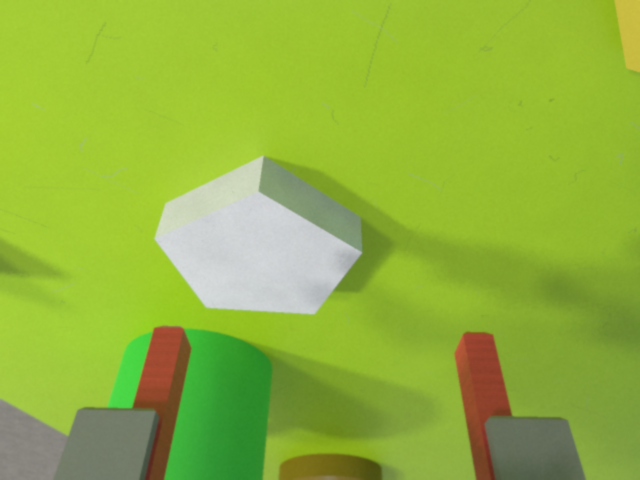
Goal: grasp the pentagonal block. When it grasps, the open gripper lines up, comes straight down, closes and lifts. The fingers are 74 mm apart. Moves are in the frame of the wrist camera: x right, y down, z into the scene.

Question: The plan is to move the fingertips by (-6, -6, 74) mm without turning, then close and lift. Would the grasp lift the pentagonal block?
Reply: No.

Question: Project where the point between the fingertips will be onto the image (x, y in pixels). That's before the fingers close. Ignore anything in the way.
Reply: (307, 287)
